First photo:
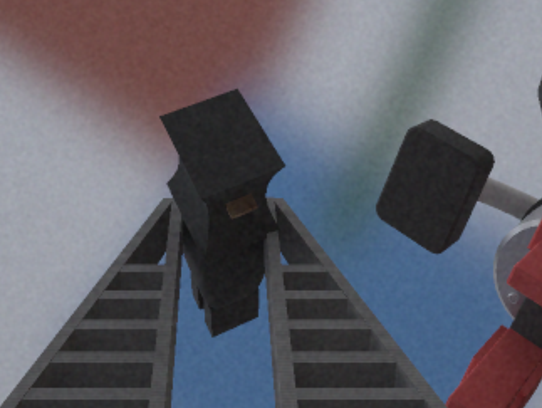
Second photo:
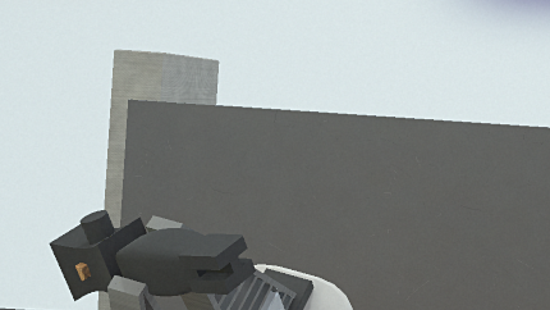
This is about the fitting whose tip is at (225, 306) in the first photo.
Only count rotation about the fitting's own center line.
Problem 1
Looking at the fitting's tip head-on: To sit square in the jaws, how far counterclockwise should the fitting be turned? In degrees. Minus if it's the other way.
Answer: +25
